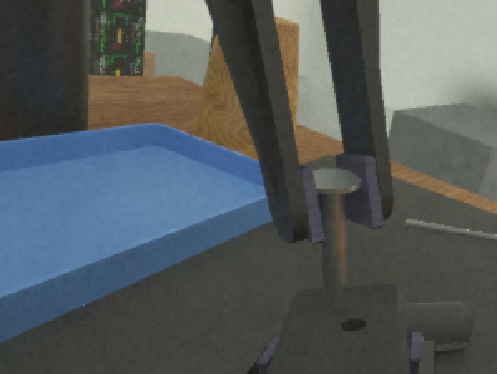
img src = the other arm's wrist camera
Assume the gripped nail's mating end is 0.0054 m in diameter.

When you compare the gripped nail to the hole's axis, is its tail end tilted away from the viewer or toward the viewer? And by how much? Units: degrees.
6° toward
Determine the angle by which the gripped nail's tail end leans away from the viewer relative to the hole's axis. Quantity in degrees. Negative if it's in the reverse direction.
-6
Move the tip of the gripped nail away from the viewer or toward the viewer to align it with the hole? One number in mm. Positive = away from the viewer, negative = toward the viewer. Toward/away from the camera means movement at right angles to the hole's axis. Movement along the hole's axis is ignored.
1.5
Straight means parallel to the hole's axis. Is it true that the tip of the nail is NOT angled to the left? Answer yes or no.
no
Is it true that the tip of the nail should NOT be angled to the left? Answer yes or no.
yes
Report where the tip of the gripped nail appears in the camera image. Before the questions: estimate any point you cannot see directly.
(335, 307)
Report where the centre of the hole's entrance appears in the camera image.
(353, 324)
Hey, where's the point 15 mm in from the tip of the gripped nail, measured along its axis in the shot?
(333, 246)
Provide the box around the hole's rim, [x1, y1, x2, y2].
[340, 318, 366, 331]
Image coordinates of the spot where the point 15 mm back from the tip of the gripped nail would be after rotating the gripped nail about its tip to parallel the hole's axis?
(328, 243)
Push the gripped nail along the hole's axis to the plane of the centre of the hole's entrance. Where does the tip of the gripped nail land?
(337, 330)
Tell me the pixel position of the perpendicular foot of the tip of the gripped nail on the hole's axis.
(351, 302)
